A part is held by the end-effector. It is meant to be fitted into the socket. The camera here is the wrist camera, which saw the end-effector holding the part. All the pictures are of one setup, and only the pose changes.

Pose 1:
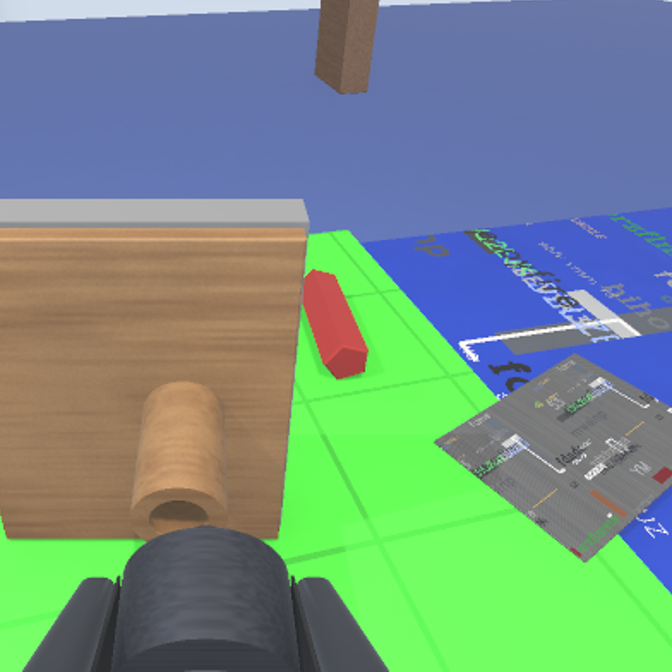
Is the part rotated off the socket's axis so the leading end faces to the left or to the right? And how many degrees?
0°
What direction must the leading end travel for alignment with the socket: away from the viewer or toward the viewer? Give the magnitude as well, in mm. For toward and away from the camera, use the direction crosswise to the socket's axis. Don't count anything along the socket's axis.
1.1 mm away
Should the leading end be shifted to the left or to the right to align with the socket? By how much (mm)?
5.6 mm left
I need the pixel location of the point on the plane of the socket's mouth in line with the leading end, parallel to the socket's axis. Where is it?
(205, 517)

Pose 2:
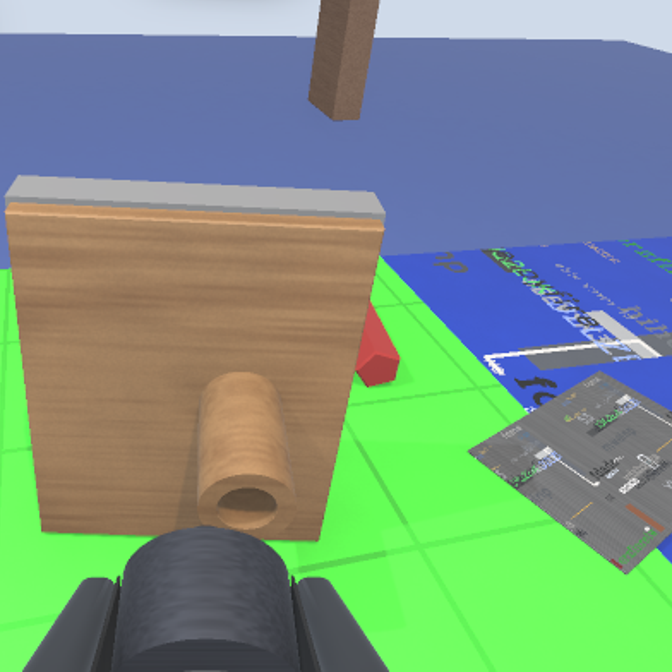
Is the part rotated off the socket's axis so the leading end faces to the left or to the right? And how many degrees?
0°
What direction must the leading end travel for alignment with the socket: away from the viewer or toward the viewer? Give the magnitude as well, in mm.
3.1 mm toward
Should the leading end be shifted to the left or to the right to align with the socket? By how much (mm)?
8.6 mm right
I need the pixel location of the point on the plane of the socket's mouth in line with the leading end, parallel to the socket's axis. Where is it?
(205, 520)

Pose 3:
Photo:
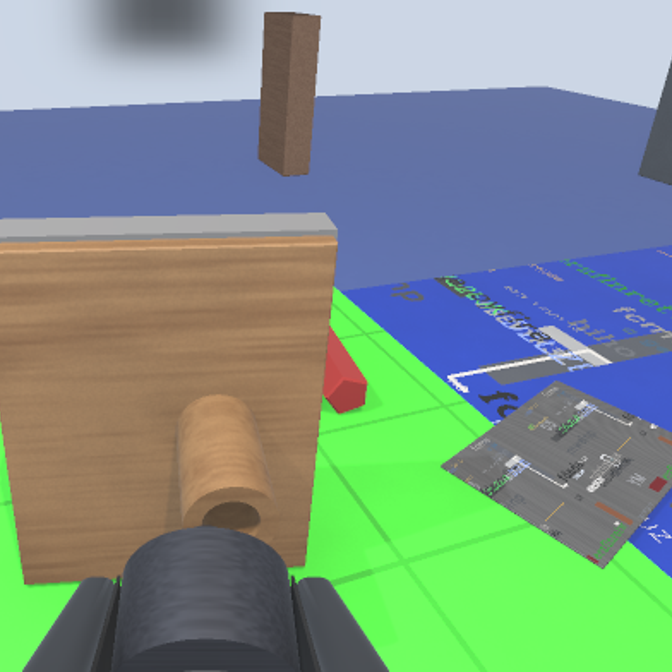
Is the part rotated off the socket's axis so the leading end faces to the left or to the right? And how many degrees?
6° right
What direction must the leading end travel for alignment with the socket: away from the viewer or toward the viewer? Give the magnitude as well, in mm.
1.2 mm away
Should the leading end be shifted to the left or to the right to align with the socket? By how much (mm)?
5.6 mm right
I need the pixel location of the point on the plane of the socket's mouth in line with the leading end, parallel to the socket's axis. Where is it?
(203, 524)

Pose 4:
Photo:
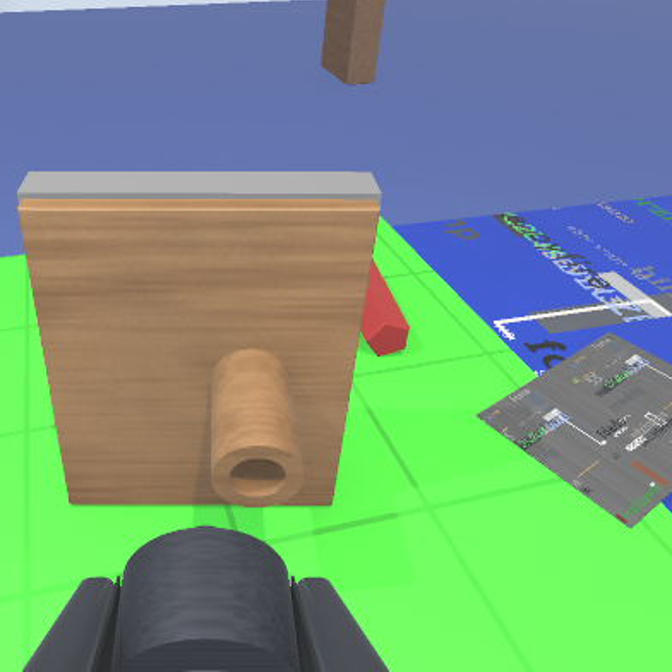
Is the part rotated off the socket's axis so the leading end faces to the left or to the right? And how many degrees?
0°
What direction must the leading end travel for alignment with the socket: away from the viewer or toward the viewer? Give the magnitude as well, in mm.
0.9 mm toward
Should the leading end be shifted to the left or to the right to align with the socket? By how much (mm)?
11.4 mm right
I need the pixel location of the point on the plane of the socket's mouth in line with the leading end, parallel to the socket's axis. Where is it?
(206, 482)

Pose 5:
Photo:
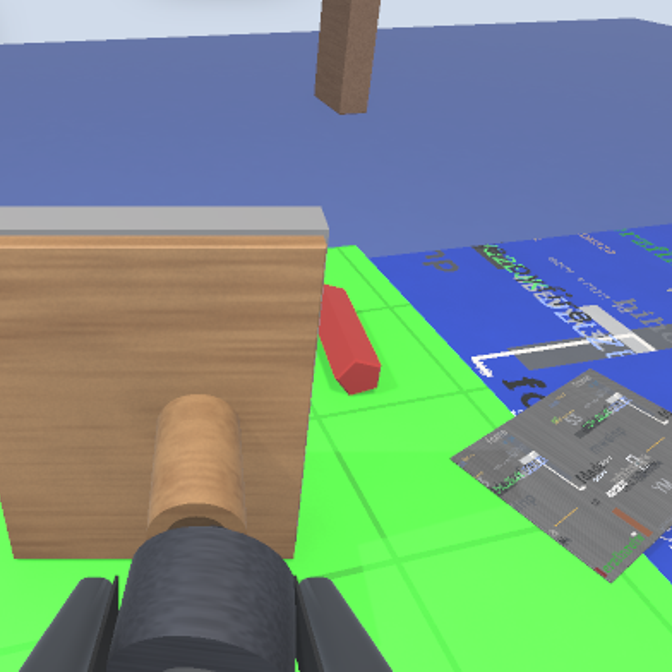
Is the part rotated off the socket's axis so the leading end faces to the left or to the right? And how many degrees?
7° right
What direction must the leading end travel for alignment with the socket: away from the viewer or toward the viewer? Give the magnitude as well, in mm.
0.2 mm toward
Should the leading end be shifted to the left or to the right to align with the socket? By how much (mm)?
4.0 mm left
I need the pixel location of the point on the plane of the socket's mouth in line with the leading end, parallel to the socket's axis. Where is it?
(216, 538)

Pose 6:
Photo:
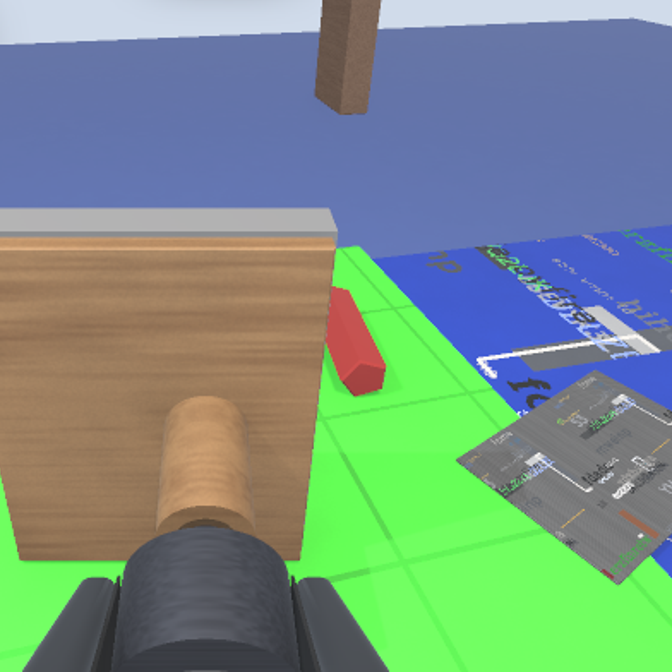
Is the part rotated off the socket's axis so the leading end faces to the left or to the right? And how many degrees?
0°
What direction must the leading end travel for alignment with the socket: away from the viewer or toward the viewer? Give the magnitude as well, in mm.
0.0 mm
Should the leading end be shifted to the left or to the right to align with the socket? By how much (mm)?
0.0 mm
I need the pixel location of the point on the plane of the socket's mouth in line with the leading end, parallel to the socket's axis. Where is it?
(205, 539)

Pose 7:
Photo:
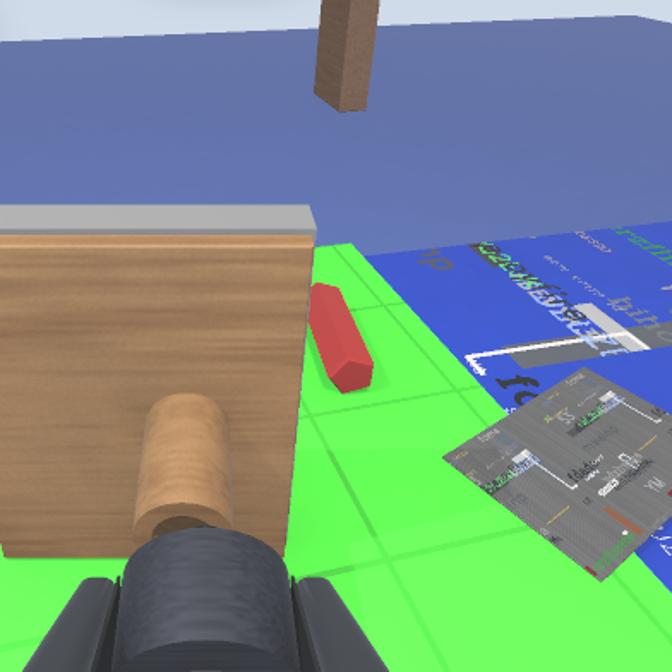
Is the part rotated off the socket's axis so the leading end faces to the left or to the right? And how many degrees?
0°
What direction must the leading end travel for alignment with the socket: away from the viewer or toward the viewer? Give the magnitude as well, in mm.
0.3 mm toward
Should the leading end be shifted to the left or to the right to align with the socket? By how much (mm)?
4.5 mm left
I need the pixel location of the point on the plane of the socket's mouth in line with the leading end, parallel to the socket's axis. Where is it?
(205, 538)
